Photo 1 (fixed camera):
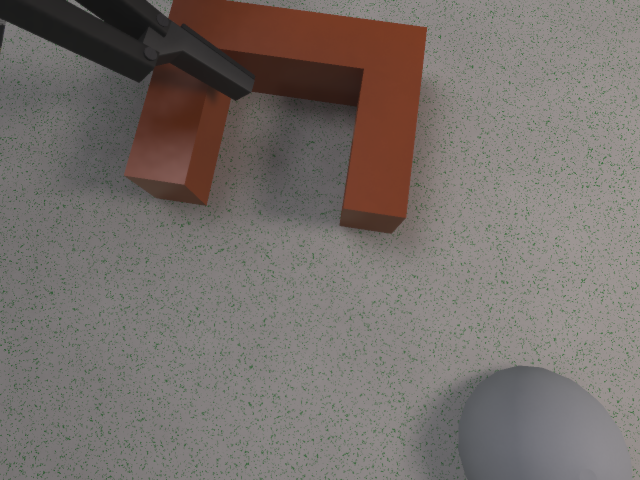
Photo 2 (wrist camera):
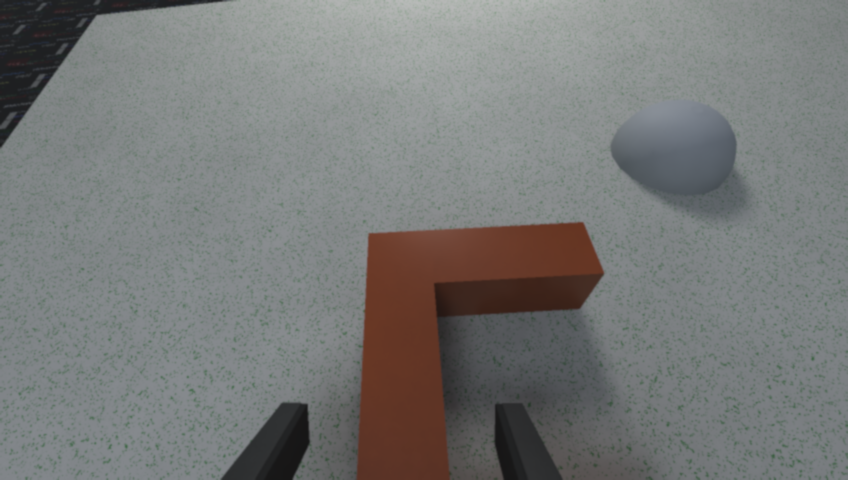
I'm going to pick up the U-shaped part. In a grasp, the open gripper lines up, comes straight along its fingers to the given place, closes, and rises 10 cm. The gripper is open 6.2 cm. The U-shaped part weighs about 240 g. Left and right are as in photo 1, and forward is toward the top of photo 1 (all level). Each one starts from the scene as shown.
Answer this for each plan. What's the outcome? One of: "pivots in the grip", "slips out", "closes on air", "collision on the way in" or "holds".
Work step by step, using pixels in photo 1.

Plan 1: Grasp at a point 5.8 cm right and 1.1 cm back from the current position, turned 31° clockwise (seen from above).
Open fingertips: [335, 86] and [417, 9]
Their height above the table: 3.4 cm
Way in: clear.
The fingers overlap it by 0.7 cm from their tips.
They meet a corner or a slope.
That's too steep for friction to hold.
Answer: slips out

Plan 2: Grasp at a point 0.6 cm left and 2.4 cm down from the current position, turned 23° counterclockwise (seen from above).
Open fingertips: [250, 16] and [267, 109]
Their height above the table: 1.0 cm
Way in: a finger hits the U-shaped part at [195, 109].
Answer: collision on the way in

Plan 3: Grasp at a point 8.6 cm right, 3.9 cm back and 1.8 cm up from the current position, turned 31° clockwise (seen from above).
Open fingertips: [404, 117] and [494, 27]
Their height above the table: 5.3 cm
Way in: clear.
Between the pads: nothing. They close 2.0 cm to the side of it.
Answer: closes on air

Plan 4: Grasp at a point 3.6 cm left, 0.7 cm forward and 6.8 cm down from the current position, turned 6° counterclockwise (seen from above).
Open fingertips: [218, 135] and [233, 56]
Their height above the table: -3.3 cm
Way in: a finger hits the table at [155, 1].
Answer: collision on the way in
